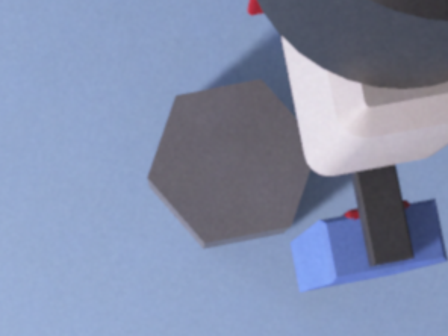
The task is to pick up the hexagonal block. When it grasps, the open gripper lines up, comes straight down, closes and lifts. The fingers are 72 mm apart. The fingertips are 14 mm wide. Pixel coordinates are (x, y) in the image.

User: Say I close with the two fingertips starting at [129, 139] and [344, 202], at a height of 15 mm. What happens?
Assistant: It's held firmly, and lifts cleanly.
